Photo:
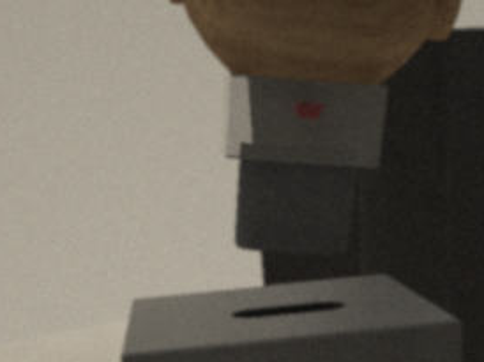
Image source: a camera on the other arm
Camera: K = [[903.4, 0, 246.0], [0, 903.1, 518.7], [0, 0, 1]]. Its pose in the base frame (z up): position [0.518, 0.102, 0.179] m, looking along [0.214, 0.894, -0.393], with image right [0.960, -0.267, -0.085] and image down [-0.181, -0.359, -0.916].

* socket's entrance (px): (288, 309)
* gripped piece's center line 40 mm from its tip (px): (306, 55)
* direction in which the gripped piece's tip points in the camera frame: [-0.07, 0.91, 0.41]
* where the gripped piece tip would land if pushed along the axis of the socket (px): (294, 318)
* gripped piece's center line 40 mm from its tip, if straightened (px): (278, 56)
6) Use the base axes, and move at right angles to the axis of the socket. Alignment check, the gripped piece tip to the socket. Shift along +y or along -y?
+y
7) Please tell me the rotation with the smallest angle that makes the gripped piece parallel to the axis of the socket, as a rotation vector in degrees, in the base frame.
[-3, -8, 0]
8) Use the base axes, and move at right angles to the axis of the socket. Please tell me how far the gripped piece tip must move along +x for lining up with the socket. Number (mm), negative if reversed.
2.3
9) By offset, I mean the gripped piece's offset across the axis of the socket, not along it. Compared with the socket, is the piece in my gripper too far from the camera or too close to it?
It's too close to the camera.
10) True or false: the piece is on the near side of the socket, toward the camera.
True
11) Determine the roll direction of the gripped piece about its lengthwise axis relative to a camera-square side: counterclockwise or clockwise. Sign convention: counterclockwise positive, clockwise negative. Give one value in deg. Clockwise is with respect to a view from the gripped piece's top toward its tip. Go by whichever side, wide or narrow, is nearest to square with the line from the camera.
9
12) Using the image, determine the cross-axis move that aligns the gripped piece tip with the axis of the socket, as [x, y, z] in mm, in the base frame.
[2.3, 11.9, 0.0]
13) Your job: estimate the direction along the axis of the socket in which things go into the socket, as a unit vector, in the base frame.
[0.00, 0.00, -1.00]
